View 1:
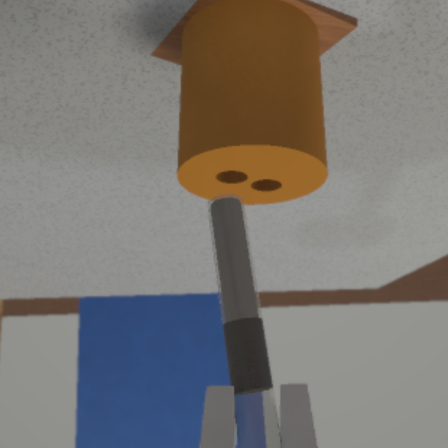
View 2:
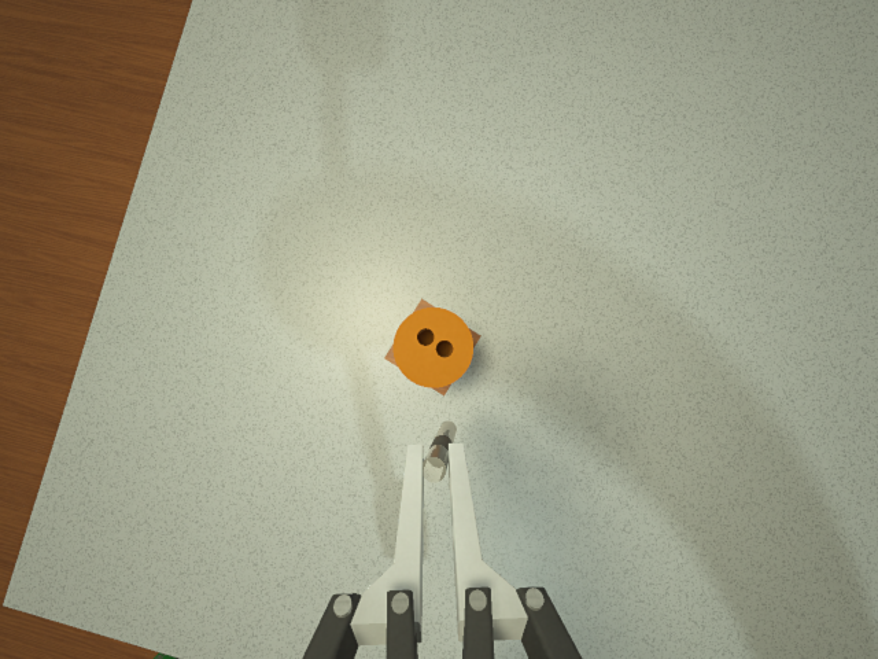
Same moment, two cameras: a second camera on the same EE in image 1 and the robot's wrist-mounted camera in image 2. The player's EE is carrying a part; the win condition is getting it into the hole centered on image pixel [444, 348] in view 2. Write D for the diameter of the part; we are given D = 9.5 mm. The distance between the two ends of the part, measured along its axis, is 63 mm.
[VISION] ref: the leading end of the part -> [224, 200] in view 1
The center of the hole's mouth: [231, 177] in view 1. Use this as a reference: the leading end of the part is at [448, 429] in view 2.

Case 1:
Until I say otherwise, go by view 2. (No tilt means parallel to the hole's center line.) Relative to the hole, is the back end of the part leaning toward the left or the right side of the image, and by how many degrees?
Toward the left side, 8 degrees
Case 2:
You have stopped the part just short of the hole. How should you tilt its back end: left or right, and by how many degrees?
Right, 8°
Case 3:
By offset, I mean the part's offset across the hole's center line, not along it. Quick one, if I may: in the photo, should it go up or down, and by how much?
Up, 44.3 mm
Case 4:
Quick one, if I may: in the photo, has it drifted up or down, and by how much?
Down, 44.3 mm
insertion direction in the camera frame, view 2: [-0.02, 0.05, 1.00]
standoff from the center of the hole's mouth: 25.6 mm
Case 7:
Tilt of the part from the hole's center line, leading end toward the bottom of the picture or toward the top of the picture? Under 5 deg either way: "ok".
ok
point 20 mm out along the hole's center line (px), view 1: [231, 233]
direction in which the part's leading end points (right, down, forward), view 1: [-0.16, -0.91, 0.39]
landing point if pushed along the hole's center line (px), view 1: [225, 113]
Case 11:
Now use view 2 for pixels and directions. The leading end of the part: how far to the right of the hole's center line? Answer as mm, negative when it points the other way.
1.1
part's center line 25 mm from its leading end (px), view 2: [443, 441]
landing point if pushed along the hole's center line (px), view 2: [446, 419]
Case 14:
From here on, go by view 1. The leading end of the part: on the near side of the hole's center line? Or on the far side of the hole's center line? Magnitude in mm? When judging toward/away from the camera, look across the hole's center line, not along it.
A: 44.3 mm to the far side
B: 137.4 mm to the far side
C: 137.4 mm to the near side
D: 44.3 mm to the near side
D
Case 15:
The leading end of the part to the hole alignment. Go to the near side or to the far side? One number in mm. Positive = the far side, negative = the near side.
44.3
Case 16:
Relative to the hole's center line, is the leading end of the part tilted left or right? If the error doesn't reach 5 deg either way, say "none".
left
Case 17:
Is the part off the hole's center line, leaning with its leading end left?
yes
